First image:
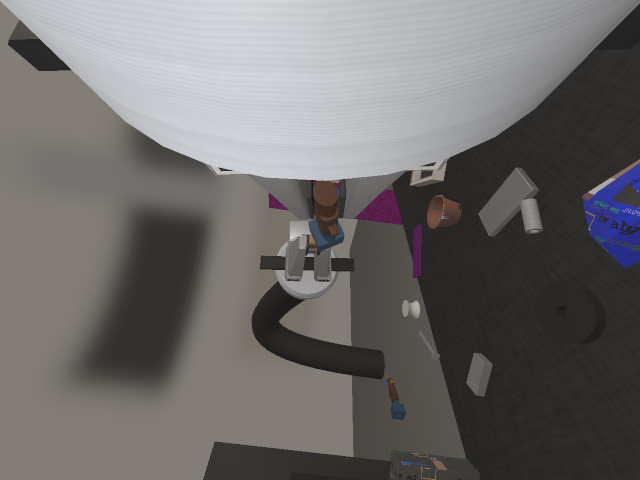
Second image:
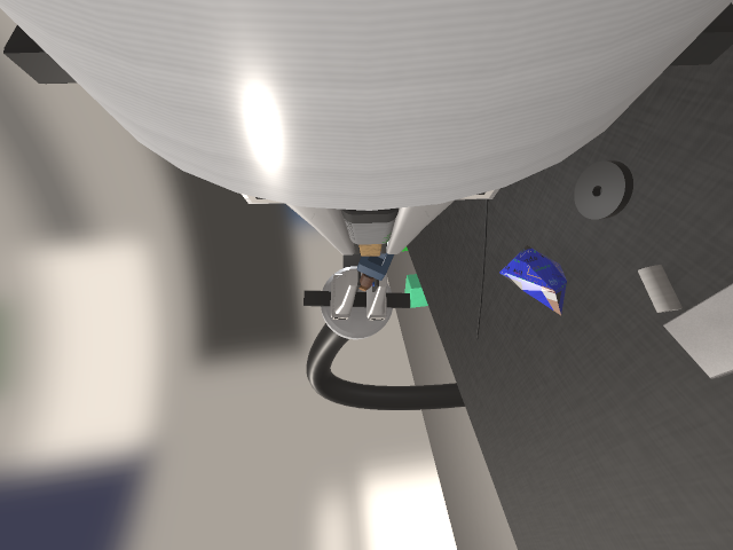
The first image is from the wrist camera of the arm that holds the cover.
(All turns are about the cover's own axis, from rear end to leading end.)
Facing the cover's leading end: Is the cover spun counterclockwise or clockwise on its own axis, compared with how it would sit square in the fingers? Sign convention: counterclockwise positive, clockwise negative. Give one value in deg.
-23

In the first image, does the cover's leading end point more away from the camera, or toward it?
Away

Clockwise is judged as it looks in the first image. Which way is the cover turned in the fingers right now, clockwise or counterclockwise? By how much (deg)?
Counterclockwise, 23 degrees
